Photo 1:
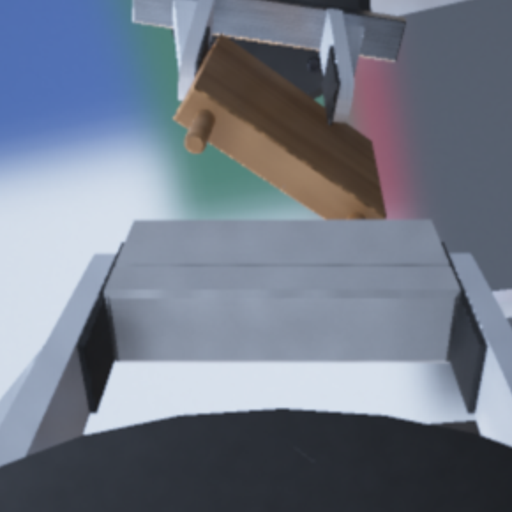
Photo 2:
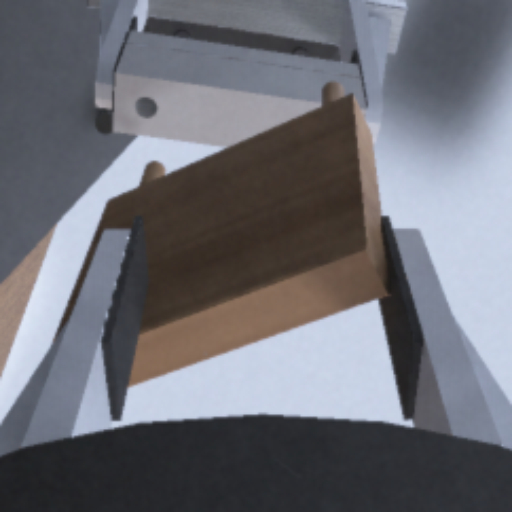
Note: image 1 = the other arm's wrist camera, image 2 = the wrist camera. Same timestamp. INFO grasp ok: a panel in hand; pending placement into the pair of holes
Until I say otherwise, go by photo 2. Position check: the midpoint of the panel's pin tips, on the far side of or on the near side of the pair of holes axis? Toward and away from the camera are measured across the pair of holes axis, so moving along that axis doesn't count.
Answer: Near side
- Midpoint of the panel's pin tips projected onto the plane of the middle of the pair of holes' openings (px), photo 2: (243, 101)
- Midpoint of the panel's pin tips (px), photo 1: (280, 200)
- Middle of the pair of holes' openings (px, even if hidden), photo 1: (282, 253)
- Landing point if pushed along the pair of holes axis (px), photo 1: (280, 231)

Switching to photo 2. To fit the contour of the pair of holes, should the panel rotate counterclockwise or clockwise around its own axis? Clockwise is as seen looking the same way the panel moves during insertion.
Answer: Clockwise

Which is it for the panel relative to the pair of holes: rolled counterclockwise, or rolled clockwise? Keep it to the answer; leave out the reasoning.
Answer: Counterclockwise
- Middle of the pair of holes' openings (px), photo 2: (238, 120)
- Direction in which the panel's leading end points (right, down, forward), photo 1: [-0.04, 0.53, -0.85]
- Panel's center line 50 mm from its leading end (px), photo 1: (288, 115)
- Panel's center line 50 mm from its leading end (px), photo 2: (217, 284)
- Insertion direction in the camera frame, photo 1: [0.00, 0.51, -0.86]
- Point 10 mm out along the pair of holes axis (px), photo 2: (236, 143)
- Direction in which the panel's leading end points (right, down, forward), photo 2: [0.04, -0.60, 0.80]

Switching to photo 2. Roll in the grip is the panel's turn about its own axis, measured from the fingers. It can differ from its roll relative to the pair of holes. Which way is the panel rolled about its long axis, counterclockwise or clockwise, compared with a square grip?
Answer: Counterclockwise

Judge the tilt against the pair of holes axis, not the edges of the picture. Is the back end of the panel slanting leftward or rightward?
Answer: It slants leftward.

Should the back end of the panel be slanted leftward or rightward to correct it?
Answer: It should be slanted rightward.

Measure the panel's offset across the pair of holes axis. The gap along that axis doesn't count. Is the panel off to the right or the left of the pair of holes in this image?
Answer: The right

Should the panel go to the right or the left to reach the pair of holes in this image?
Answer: The left

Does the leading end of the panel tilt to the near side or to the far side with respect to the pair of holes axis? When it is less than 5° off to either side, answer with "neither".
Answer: neither
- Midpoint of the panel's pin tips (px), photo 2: (241, 131)
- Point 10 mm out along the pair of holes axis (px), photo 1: (282, 228)
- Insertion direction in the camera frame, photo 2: [0.00, -0.62, 0.79]

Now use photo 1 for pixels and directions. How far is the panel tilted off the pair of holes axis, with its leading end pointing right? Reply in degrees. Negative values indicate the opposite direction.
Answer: -2.3

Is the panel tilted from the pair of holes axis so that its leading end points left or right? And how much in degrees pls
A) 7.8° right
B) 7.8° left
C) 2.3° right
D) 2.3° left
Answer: D
